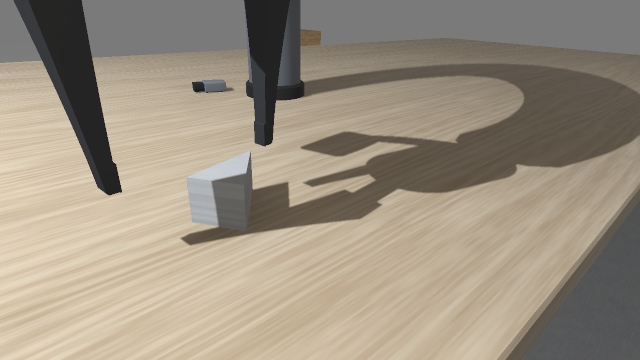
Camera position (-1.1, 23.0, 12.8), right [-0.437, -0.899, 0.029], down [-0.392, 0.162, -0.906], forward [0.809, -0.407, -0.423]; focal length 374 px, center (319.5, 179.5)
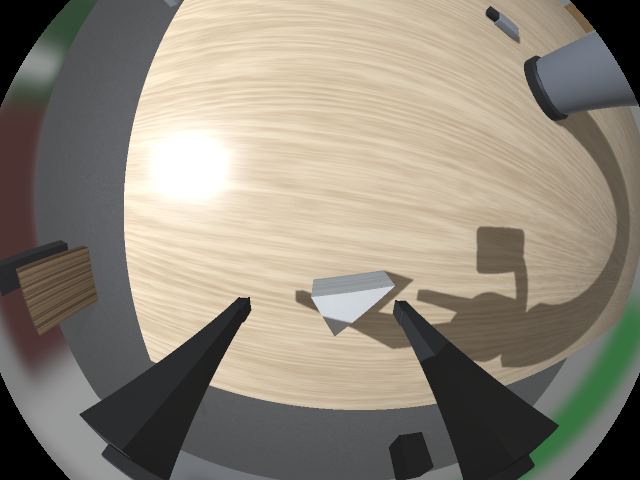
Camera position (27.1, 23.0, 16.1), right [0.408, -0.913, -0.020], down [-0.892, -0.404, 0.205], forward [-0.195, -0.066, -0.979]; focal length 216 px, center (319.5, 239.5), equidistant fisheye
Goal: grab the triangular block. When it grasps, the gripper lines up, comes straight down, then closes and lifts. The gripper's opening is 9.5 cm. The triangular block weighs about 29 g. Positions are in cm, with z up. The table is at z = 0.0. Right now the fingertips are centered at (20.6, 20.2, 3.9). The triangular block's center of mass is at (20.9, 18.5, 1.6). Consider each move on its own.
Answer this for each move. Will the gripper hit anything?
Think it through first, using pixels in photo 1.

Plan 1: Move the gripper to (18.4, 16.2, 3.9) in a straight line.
Path of the gripper's tip: (199, 163) to (275, 167)
Height above the table: 3.9 cm to 3.9 cm
Nothing is in the way.
Answer: No.

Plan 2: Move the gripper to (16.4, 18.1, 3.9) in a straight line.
Path of the gripper's tip: (199, 163) to (254, 186)
Height above the table: 3.9 cm to 3.9 cm
Nothing is in the way.
Answer: No.
